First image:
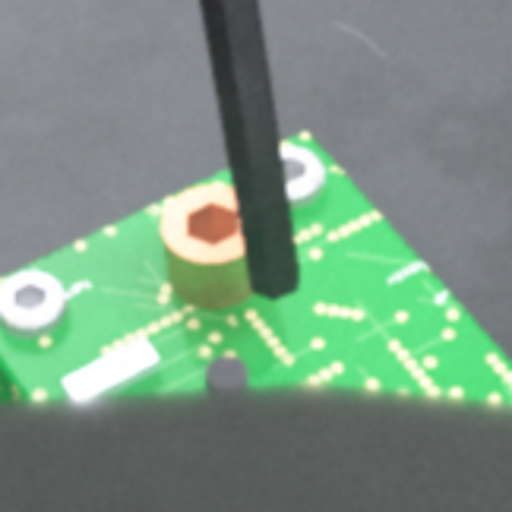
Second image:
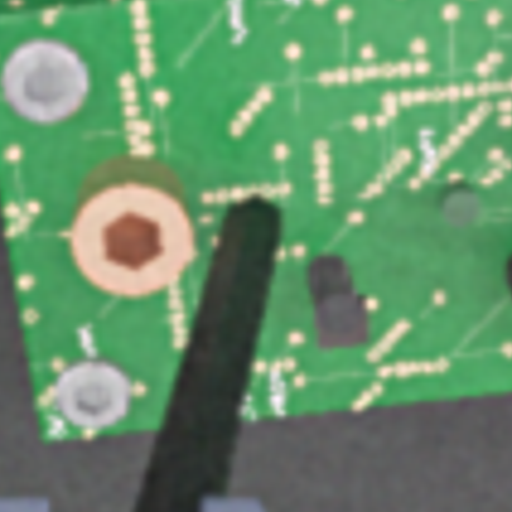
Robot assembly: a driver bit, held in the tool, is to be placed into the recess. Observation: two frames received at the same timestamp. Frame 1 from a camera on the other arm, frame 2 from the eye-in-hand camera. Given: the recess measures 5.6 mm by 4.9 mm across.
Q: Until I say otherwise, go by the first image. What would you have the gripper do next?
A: Tilt the driver bit's rear end 5° to the right and 9° nearer to the camera, pivoting on its tip. Roll it 7° anticlockwise, as seen from its rear end. Move the driver bit 5.7 mm to the left and 8.3 mm further from the camera. Then guide it straight in.

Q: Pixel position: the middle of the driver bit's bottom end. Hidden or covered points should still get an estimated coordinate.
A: (276, 284)

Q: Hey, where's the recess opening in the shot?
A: (212, 223)

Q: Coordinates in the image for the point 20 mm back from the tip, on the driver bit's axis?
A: (248, 115)

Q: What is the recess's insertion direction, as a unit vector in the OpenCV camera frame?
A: [-0.02, 0.64, 0.77]

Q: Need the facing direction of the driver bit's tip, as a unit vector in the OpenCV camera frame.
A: [0.09, 0.75, 0.66]

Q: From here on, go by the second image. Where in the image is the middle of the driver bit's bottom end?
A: (255, 219)

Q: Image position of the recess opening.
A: (132, 241)

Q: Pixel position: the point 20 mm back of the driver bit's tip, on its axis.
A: (223, 341)

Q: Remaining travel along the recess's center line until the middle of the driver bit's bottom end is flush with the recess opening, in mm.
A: 0.5 mm

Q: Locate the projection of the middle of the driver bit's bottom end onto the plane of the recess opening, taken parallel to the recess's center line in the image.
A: (254, 217)

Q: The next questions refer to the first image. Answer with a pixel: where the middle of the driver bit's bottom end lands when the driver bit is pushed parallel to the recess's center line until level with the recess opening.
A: (276, 288)
